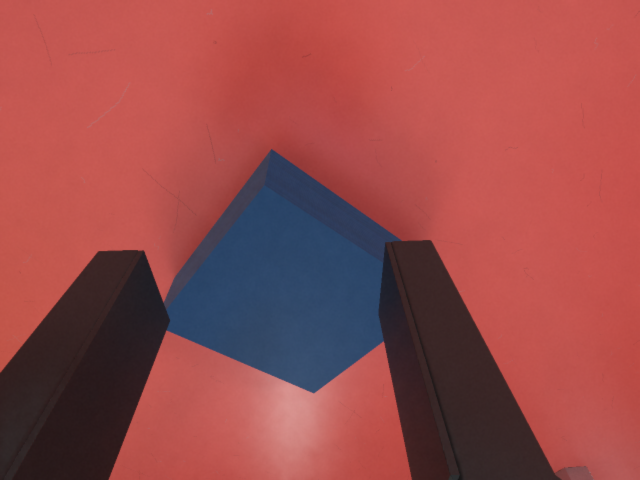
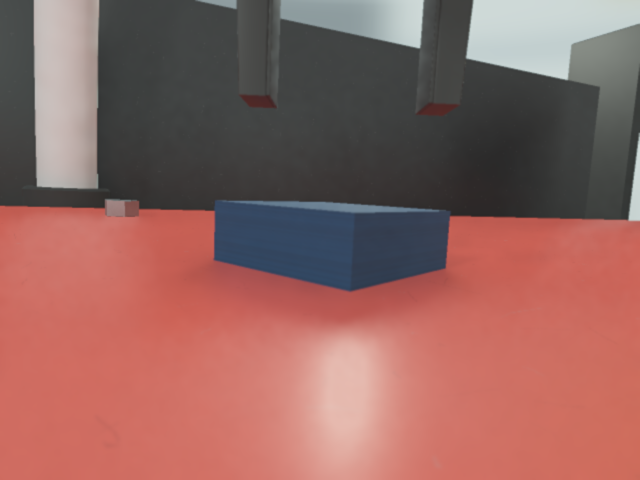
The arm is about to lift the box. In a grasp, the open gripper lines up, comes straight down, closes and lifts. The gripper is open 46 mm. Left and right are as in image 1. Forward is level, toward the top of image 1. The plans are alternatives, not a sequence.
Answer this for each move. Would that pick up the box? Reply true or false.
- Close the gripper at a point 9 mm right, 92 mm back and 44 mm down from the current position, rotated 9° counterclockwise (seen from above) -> false
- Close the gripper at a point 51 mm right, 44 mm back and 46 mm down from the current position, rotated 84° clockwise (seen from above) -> false
